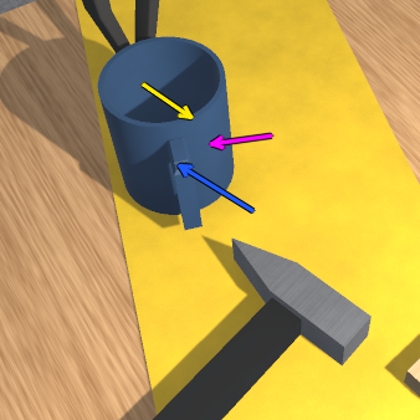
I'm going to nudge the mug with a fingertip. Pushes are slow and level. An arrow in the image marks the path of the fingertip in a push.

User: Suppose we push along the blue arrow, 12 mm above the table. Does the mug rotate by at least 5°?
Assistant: No.
